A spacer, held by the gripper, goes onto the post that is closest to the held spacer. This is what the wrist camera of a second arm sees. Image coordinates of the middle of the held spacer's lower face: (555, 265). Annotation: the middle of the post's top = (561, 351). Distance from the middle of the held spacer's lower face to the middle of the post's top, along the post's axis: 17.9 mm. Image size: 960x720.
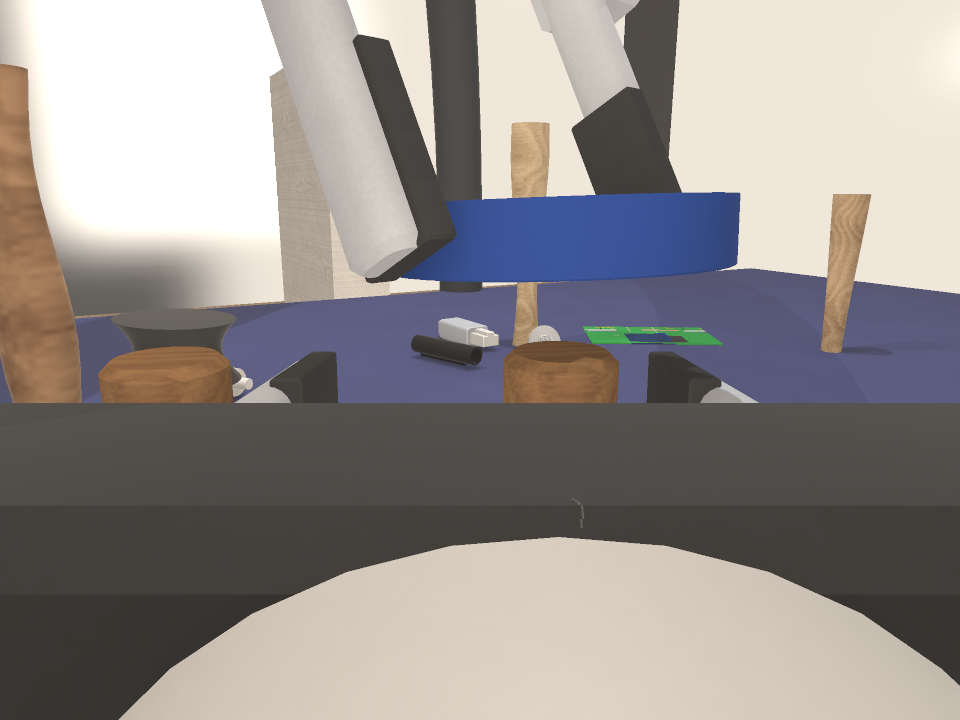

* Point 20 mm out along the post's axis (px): (564, 251)
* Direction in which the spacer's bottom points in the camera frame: [0.03, 0.98, 0.21]
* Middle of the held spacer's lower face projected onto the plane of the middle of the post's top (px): (552, 358)
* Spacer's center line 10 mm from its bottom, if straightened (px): (557, 210)
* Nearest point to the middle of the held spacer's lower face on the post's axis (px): (564, 262)
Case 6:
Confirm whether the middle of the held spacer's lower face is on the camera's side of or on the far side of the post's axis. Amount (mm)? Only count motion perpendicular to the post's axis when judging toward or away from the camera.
Camera's side, 6 mm
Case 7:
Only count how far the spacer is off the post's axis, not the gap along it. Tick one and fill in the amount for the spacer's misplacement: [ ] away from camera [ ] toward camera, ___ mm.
Toward camera, 6 mm
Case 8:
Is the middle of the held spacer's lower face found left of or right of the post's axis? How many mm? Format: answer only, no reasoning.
Left, 2 mm
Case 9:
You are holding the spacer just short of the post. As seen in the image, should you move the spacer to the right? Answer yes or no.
Yes
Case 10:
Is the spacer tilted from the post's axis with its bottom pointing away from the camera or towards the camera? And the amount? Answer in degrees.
Towards, 2.0°
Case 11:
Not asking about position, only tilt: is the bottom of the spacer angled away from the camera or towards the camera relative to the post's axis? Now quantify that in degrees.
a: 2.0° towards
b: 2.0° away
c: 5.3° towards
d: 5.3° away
a
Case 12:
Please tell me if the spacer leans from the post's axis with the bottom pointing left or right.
Right
